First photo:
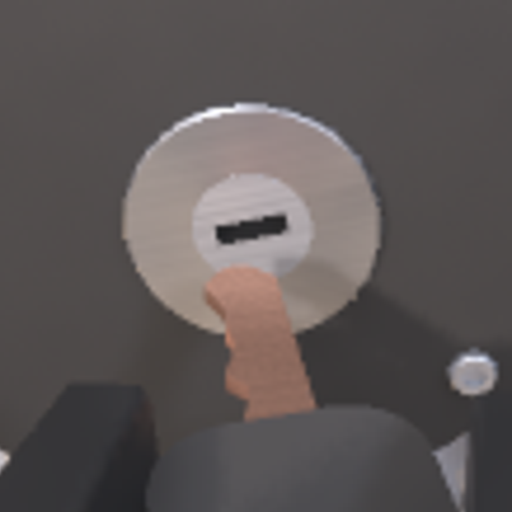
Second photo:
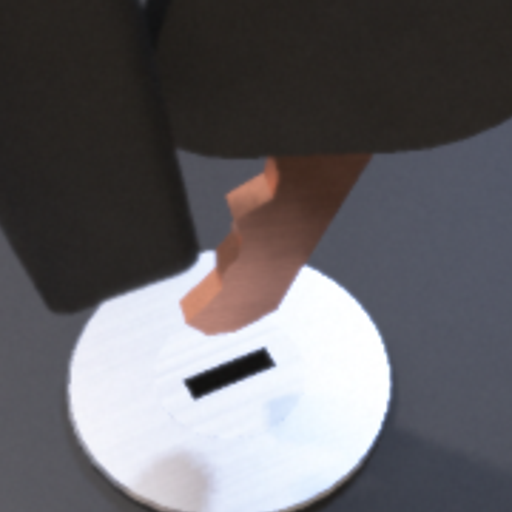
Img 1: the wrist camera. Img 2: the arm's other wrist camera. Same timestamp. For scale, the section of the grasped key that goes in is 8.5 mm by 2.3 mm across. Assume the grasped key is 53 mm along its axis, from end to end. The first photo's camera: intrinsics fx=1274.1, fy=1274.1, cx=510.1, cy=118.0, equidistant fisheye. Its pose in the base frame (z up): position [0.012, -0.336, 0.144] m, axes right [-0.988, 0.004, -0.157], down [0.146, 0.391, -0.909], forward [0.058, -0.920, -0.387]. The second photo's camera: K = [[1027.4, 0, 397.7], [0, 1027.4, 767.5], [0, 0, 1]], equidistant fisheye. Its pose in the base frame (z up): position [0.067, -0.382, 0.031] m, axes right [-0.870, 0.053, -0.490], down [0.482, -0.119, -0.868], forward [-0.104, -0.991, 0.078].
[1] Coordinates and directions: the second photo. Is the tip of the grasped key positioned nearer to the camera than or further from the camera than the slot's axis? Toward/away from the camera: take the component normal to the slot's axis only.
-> nearer

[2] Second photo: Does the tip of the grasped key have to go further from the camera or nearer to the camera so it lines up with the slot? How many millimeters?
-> further, 1 mm

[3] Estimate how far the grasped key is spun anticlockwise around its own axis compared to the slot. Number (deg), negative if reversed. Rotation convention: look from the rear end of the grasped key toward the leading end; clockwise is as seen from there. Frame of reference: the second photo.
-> -9.1

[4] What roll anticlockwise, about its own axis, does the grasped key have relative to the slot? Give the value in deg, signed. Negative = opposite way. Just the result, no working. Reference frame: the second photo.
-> -9.1

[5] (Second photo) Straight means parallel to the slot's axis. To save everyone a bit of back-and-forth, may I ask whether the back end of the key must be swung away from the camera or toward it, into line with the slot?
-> Away

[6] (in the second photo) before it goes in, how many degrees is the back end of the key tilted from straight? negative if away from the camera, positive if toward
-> +4.3°

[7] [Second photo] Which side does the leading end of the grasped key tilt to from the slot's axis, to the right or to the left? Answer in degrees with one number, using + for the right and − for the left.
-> -13.1

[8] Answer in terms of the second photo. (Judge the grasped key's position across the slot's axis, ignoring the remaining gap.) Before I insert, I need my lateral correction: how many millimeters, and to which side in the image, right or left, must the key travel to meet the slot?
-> 1 mm, right
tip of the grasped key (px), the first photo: (235, 274)
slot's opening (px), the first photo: (252, 229)
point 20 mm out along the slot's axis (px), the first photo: (242, 313)
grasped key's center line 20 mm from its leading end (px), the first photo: (264, 388)
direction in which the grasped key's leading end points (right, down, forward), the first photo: [-0.32, -0.48, 0.82]
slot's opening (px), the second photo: (229, 373)
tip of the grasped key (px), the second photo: (218, 323)
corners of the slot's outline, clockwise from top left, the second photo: (182, 380), (265, 346), (277, 366), (193, 401)
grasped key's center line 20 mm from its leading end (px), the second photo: (287, 188)
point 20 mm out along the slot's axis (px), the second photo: (236, 242)
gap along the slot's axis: 10 mm
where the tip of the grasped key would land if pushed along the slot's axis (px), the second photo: (217, 382)
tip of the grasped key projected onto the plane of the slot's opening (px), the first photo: (240, 234)
